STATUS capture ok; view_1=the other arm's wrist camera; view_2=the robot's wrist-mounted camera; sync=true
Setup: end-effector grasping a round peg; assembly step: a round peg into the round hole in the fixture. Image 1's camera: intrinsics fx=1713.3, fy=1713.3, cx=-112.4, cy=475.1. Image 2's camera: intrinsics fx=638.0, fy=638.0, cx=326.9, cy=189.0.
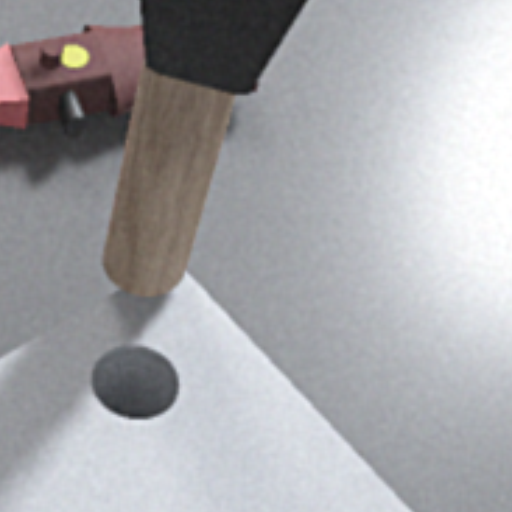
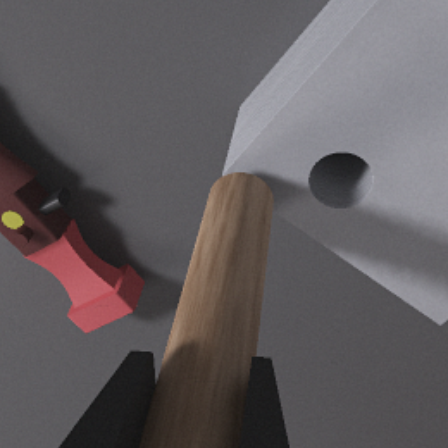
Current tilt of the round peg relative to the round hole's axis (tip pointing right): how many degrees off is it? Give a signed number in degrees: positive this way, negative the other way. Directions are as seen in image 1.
0.0
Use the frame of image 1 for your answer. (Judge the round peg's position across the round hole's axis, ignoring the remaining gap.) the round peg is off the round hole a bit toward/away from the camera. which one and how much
away, 22.9 mm
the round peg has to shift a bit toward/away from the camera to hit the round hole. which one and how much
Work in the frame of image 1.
toward, 22.9 mm
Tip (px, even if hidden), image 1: [142, 268]
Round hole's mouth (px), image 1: [135, 381]
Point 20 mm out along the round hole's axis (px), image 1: [153, 314]
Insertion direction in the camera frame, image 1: [-0.02, 0.49, 0.87]
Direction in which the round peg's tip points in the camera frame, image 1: [-0.02, 0.49, 0.87]
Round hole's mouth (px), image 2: [341, 181]
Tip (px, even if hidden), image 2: [242, 195]
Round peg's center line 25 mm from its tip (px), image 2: [229, 261]
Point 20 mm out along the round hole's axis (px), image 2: [344, 230]
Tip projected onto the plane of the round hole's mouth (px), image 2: [242, 193]
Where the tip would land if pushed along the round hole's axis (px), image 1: [141, 271]
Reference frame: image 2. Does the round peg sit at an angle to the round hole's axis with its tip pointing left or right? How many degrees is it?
0.0°
